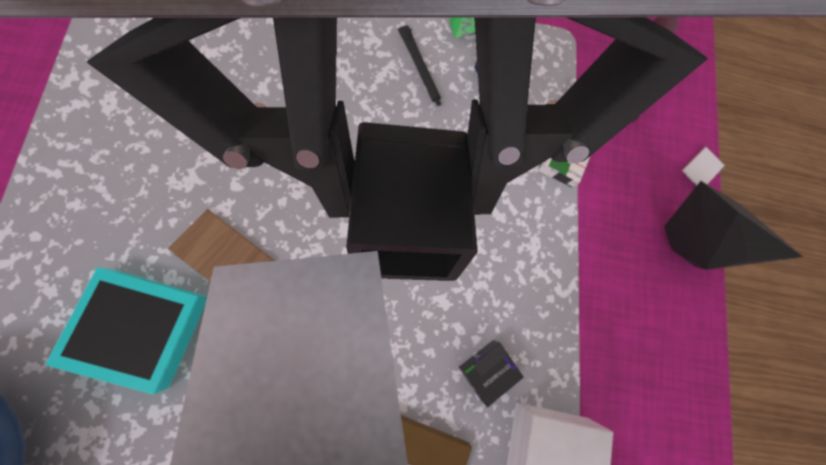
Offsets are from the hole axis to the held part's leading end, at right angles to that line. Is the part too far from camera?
No
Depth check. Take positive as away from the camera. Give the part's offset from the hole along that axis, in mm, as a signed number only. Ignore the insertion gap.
-32
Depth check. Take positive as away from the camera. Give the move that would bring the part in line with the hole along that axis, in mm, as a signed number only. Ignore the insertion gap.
+32
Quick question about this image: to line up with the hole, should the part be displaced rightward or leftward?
It should be displaced rightward.
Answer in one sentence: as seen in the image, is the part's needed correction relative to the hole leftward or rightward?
Its needed correction is rightward.
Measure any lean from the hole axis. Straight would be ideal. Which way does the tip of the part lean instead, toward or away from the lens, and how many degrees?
Away from the lens, 13.6°
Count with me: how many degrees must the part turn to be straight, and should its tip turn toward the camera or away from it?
13.6 degrees, toward the camera.
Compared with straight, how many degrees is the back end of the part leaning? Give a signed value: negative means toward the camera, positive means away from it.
-13.6°
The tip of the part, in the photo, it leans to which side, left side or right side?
left
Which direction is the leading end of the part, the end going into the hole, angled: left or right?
left
